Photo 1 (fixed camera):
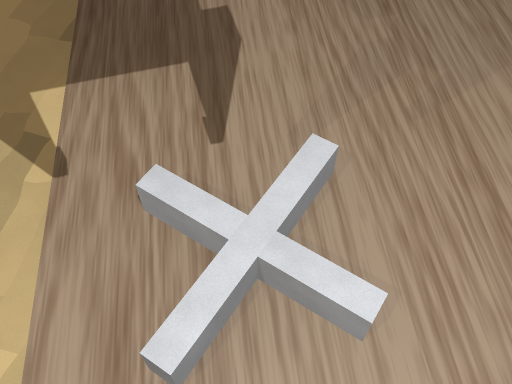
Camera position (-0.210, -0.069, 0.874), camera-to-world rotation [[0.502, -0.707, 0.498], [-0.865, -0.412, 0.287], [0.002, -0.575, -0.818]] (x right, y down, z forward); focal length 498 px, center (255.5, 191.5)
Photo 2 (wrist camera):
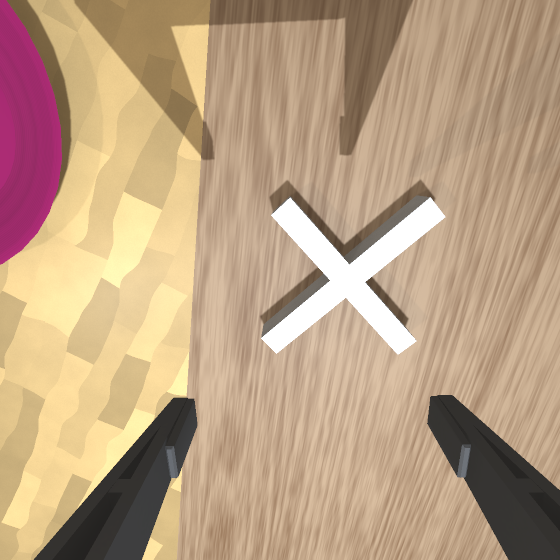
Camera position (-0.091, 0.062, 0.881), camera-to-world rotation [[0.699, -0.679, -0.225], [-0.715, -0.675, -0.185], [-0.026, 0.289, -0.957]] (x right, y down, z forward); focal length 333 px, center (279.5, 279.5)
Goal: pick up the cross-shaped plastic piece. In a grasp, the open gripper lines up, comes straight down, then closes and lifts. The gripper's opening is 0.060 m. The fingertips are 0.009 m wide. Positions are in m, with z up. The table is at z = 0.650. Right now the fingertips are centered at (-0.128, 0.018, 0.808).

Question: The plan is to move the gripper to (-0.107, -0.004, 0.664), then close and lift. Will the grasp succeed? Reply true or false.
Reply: true

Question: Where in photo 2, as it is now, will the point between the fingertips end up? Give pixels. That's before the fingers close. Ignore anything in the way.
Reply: (342, 270)

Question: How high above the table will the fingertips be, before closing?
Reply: 0.014 m

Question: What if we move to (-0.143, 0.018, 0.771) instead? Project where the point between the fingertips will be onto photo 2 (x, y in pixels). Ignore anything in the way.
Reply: (274, 368)
